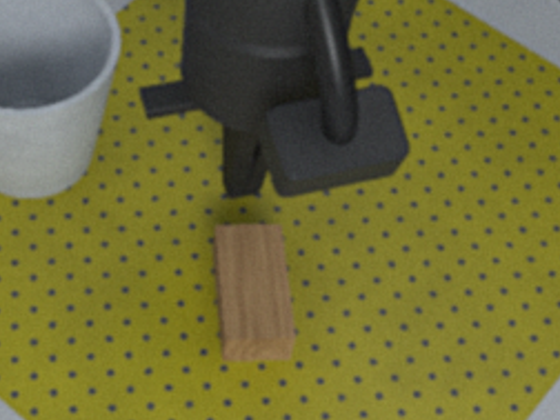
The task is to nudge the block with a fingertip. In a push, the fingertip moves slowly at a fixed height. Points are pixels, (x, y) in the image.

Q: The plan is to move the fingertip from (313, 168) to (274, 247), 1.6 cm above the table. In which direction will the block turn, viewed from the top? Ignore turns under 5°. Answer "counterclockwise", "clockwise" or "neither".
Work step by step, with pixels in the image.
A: In the image, it goes mostly down.
The center of mass is at (252, 291). Projected to the push's height, it's at (253, 285).
The push's line passes through the center of mass.
Pushing down, through the center of mass, slides it with almost no turn.
Answer: neither
